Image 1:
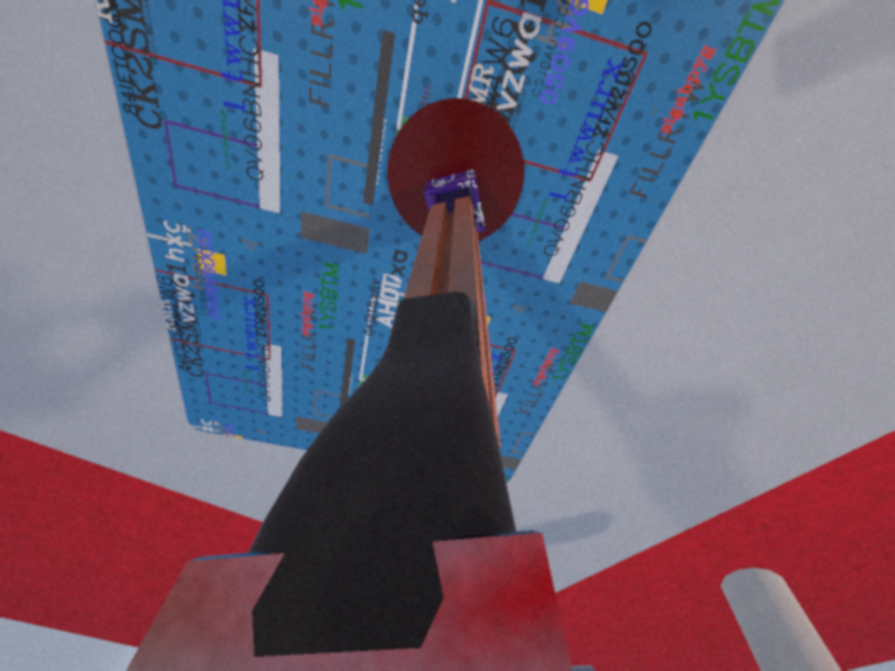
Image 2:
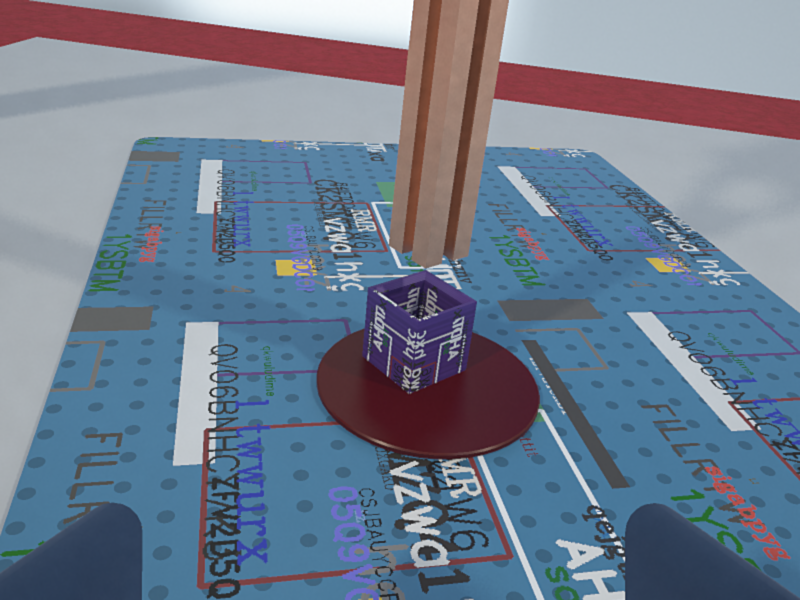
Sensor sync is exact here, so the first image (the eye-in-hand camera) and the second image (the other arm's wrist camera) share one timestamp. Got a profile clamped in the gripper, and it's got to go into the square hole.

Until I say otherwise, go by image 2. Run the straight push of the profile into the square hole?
Yes. It's lined up and straight, so guide it straight in.

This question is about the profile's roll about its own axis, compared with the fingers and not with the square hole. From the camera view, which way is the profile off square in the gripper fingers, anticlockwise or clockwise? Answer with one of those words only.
anticlockwise

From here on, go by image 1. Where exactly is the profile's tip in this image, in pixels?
(454, 220)

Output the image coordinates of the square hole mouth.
(455, 211)

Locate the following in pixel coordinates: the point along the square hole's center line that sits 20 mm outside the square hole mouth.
(455, 222)

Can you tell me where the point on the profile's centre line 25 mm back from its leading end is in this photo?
(453, 236)

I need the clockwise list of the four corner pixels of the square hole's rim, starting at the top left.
(431, 196), (470, 186), (478, 226), (441, 235)

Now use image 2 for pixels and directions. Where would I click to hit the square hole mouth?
(422, 294)

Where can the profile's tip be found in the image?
(428, 250)

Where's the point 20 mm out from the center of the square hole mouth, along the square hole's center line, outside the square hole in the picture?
(428, 244)

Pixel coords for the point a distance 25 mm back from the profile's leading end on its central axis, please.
(437, 184)

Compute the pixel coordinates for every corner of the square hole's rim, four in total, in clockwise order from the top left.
(380, 288), (425, 275), (464, 299), (419, 315)

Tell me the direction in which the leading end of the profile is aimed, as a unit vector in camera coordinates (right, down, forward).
[-0.10, 0.87, 0.49]

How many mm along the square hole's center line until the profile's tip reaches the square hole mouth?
18 mm

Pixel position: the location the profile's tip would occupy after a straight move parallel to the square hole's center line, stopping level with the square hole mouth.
(422, 294)

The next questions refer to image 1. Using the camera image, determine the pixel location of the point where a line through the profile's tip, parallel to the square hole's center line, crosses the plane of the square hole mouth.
(455, 211)
